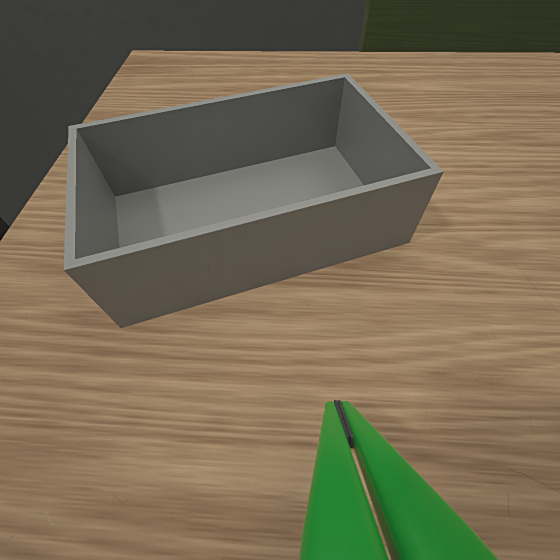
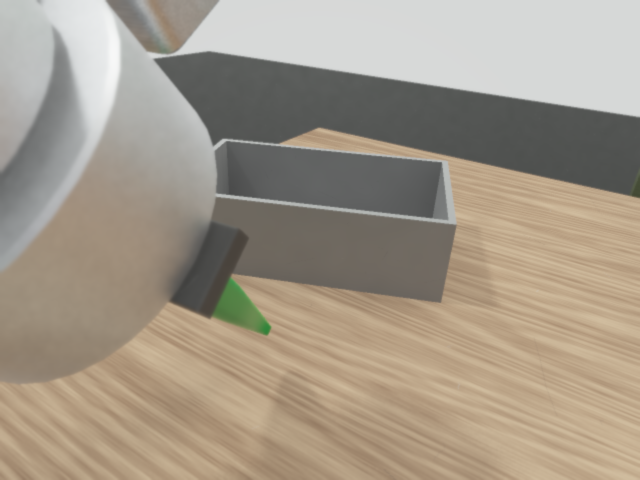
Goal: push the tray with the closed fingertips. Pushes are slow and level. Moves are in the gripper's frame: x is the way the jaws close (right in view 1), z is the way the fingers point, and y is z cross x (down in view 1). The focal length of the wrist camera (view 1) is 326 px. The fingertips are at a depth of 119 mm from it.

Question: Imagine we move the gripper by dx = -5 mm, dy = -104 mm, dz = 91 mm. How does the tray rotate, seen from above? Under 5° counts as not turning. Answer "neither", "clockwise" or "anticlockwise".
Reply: anticlockwise

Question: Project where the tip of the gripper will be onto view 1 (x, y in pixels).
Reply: (301, 165)

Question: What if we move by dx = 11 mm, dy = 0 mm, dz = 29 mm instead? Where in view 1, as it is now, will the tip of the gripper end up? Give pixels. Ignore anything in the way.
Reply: (351, 372)

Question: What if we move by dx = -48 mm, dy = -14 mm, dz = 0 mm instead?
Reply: (204, 372)

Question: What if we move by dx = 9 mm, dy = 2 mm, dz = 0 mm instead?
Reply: (361, 409)
